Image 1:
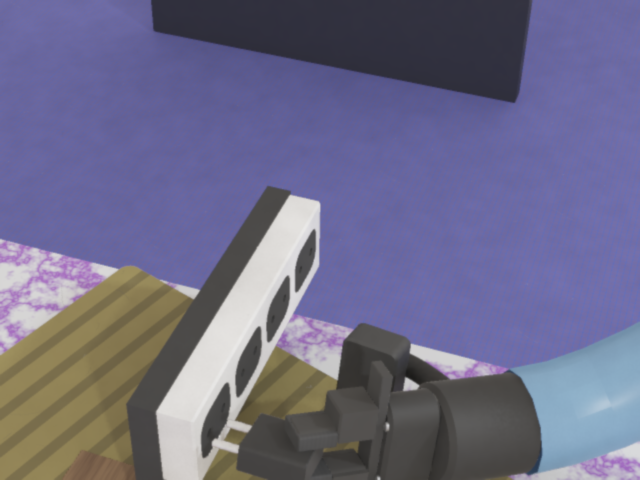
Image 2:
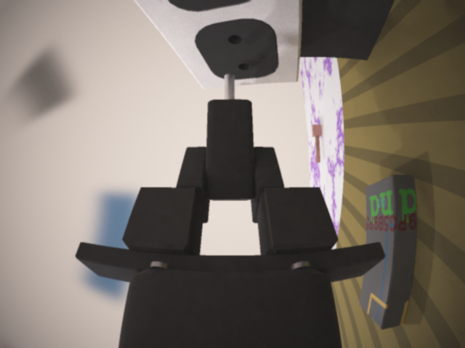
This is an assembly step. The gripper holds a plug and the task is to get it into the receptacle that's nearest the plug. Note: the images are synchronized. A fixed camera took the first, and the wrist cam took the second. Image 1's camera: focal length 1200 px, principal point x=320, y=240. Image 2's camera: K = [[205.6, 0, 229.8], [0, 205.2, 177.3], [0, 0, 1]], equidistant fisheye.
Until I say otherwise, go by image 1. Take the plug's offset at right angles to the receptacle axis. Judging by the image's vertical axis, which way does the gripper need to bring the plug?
Up
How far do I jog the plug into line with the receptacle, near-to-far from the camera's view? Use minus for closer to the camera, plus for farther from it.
+14.3 mm
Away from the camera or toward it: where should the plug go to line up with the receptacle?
Away from it
